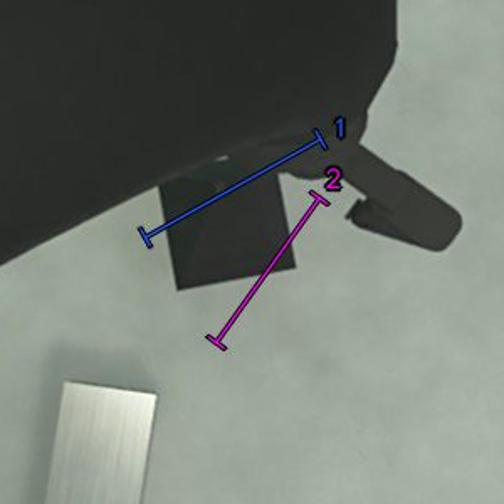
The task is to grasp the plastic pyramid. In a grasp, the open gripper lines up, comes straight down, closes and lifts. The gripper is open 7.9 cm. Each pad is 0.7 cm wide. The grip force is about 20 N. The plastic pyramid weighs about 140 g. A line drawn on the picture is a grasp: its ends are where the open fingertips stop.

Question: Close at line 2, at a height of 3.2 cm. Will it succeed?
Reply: No.
